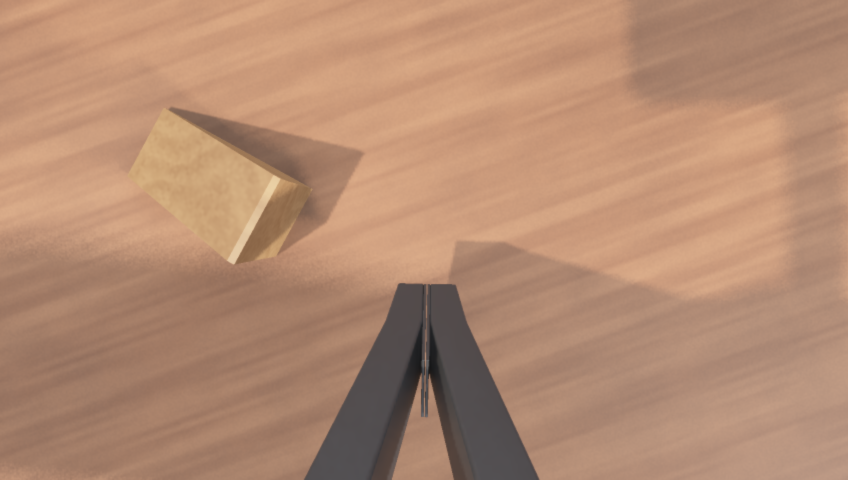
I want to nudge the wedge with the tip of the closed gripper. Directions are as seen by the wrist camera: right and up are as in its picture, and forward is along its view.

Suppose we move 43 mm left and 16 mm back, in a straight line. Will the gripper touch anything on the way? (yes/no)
no

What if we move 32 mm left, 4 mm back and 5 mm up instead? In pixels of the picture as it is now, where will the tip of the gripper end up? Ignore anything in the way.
[302, 290]

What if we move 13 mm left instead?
[378, 309]

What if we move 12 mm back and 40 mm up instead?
[426, 149]

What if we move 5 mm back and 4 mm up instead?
[426, 295]
